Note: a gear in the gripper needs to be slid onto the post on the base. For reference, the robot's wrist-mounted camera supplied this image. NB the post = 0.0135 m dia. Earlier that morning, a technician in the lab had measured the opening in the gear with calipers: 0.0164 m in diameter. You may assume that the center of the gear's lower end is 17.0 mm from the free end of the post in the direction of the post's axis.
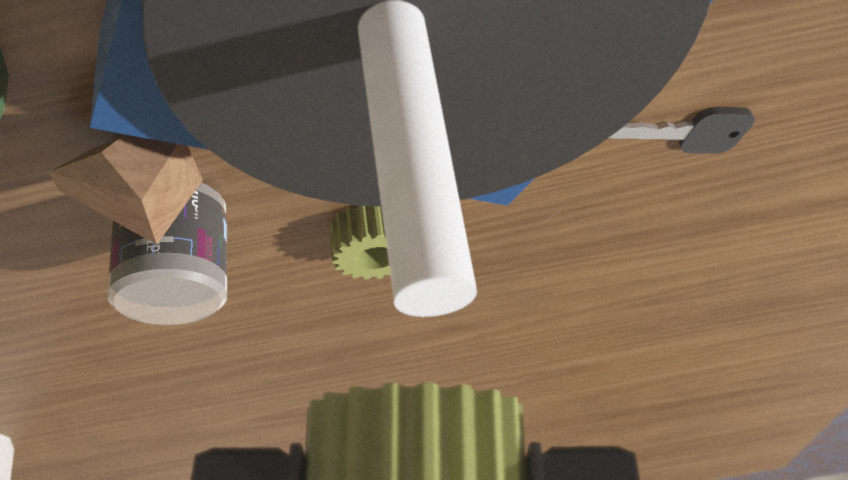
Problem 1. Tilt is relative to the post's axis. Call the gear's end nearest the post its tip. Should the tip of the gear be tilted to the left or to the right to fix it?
The tip should be tilted to the left.
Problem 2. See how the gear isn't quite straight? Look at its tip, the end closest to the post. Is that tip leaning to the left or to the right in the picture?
Right
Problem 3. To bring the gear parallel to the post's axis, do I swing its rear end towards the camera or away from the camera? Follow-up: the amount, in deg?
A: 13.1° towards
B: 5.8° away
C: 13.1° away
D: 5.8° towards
D
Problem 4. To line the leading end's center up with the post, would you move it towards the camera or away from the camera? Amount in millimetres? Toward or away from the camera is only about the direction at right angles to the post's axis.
Towards, 2.9 mm
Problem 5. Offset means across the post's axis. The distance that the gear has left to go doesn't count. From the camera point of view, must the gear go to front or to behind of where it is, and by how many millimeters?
To front, 2.9 mm
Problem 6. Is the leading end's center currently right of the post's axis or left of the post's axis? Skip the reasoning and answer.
Left
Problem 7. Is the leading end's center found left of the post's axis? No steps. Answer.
Yes
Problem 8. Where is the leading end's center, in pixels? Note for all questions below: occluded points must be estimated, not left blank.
(415, 409)
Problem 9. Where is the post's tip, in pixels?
(435, 297)
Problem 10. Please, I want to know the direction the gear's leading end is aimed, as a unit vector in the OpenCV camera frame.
[-0.01, -0.91, 0.42]
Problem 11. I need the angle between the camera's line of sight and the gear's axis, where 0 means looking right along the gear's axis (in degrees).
77.6°
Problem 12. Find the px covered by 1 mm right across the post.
6.1
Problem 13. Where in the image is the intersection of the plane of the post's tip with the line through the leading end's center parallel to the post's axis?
(401, 310)
